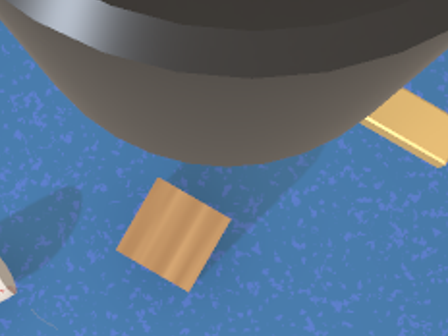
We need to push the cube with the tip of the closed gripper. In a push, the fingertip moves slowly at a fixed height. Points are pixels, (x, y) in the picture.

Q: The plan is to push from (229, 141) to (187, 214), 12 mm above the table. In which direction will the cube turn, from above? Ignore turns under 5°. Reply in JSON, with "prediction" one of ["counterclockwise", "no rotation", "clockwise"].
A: {"prediction": "no rotation"}
